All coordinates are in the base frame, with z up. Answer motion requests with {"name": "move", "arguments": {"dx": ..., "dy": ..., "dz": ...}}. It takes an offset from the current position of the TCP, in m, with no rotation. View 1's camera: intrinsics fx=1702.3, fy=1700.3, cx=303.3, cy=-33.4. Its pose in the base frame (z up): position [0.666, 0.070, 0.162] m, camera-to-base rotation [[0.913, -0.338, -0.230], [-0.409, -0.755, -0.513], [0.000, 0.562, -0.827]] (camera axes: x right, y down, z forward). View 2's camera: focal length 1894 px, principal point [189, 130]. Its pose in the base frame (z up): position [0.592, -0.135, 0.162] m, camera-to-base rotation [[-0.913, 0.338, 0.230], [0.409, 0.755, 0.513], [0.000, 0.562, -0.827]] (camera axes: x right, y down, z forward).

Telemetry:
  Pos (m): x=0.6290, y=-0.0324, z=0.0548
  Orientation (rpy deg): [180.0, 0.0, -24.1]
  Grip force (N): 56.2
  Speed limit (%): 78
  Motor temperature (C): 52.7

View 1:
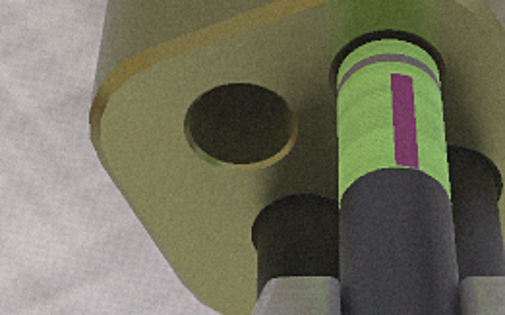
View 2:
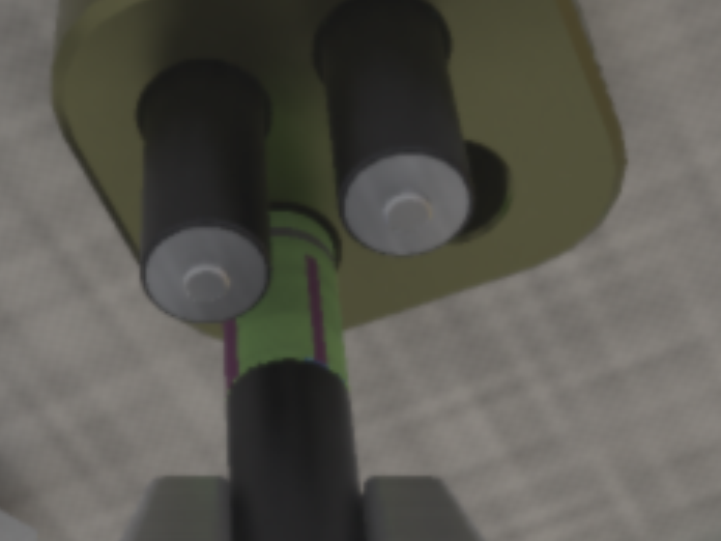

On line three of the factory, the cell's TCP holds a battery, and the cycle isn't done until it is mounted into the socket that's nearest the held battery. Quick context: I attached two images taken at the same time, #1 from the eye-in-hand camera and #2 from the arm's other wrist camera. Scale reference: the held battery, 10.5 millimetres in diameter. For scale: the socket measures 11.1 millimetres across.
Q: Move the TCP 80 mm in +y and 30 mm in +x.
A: {"name": "move", "arguments": {"dx": 0.0300, "dy": 0.0800, "dz": 0.0000}}
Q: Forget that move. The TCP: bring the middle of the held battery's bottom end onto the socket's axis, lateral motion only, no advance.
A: {"name": "move", "arguments": {"dx": 0.0000, "dy": 0.0001, "dz": 0.0000}}
